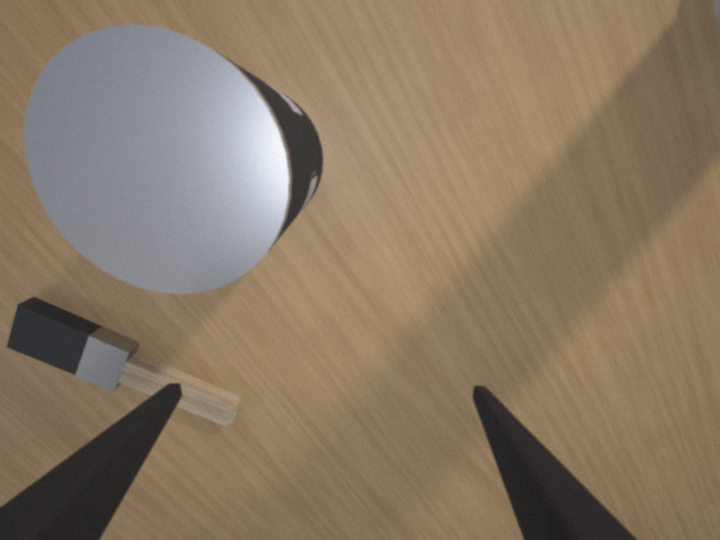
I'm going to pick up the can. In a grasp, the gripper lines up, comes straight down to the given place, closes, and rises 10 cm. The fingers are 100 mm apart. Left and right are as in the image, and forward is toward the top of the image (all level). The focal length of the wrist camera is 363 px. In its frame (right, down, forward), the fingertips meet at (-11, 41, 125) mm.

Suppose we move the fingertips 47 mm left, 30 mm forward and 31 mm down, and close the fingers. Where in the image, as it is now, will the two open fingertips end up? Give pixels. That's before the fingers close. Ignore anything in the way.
(85, 275) and (338, 277)

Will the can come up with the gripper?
No

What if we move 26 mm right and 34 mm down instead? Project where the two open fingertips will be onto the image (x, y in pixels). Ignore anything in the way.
(277, 338) and (508, 340)

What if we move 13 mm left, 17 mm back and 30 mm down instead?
(189, 377) and (418, 379)

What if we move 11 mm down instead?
(194, 370) and (464, 373)

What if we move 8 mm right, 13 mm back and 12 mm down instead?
(223, 399) and (482, 401)

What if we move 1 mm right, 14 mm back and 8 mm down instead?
(201, 407) and (466, 409)

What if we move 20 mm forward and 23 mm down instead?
(201, 307) and (460, 309)

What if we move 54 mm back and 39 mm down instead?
(235, 430) and (438, 432)
